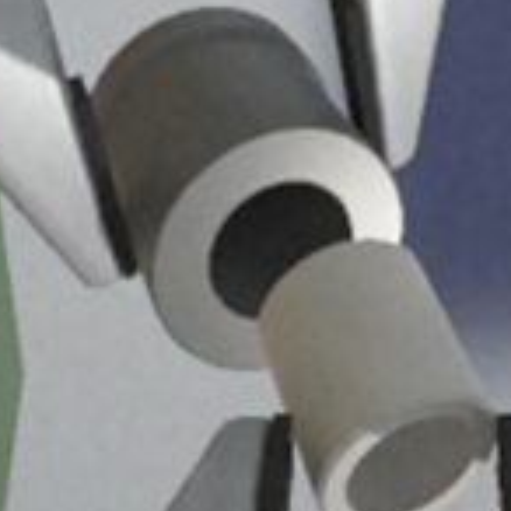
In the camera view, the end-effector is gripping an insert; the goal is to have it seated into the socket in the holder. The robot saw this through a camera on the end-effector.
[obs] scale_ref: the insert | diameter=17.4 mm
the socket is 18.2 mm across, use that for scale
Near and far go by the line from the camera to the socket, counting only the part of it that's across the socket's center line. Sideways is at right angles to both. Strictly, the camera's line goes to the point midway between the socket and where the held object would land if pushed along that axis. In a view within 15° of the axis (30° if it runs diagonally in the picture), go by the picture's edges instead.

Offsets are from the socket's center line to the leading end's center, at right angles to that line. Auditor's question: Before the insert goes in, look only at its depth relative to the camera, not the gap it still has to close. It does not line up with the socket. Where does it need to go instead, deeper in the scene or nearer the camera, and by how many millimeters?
Deeper in the scene, 7.6 mm
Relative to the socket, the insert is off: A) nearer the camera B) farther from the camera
A
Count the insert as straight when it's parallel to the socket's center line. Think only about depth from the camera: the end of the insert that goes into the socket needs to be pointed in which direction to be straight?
Away from the camera
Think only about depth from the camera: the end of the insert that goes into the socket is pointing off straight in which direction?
Toward the camera
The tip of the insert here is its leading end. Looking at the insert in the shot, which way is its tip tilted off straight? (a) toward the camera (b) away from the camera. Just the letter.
a
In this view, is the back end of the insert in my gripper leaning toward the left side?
Yes
